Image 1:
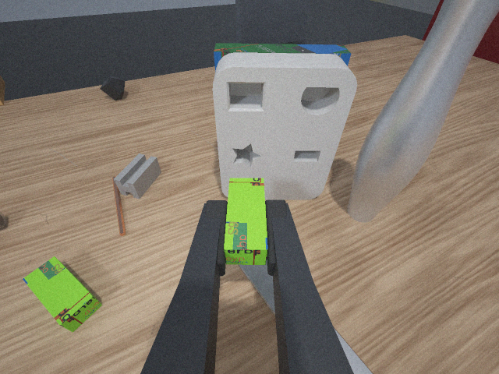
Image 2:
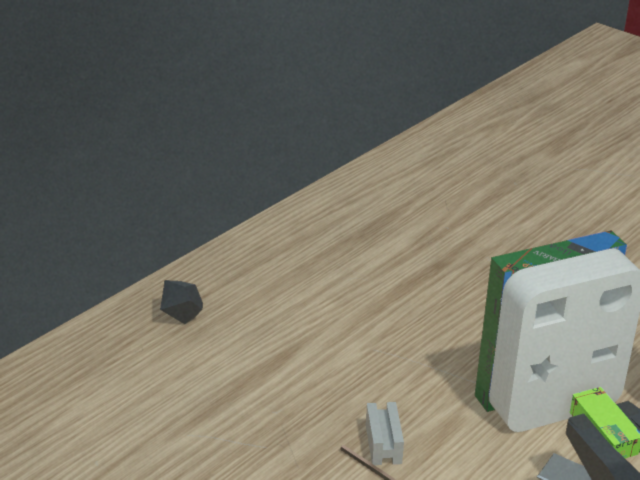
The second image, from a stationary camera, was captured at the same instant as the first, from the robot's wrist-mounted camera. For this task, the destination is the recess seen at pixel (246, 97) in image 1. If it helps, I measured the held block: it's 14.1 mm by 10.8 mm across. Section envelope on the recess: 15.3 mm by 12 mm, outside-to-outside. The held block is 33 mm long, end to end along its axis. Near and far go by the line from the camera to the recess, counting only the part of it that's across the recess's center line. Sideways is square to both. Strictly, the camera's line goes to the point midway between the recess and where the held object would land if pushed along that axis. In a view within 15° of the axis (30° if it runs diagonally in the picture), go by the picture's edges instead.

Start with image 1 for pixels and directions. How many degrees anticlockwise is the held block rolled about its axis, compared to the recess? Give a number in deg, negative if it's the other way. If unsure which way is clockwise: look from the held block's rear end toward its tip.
1
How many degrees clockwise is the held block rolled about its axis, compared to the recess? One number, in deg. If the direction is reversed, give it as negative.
-1
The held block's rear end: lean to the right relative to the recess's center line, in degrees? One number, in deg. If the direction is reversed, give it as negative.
-1
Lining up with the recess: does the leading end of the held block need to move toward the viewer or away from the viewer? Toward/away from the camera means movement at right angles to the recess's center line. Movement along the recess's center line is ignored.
toward
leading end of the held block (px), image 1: [246, 186]
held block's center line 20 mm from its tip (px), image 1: [246, 225]
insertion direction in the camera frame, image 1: [-0.01, -0.71, 0.70]
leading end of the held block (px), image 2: [584, 399]
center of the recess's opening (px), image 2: [551, 312]
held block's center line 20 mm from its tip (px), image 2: [609, 429]
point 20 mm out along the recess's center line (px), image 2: [575, 338]
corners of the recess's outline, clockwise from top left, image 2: [538, 305], [568, 298], [564, 319], [535, 326]
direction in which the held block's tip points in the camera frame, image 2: [-0.36, -0.53, 0.76]
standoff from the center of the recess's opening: 33.4 mm
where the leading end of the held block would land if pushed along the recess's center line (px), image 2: [545, 353]
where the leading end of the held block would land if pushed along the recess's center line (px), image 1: [246, 141]
